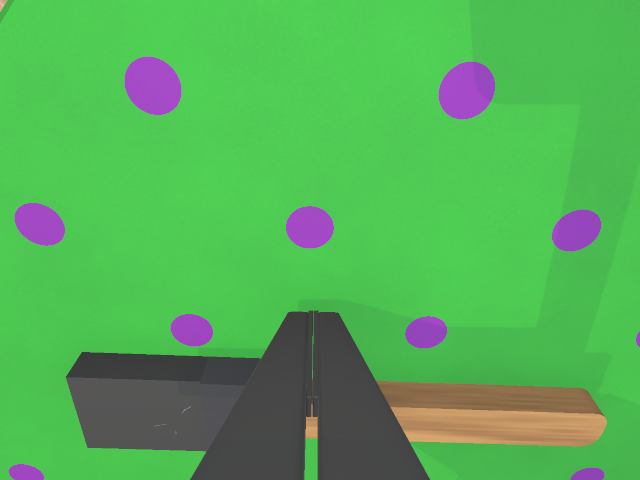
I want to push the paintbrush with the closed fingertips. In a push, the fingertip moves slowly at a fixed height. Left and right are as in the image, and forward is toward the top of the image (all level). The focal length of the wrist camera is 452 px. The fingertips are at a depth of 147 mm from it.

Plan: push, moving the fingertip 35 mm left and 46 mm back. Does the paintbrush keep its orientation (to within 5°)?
No

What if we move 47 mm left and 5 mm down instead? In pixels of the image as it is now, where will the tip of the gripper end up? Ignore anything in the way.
[173, 311]

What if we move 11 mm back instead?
[313, 346]

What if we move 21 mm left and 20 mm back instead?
[252, 364]
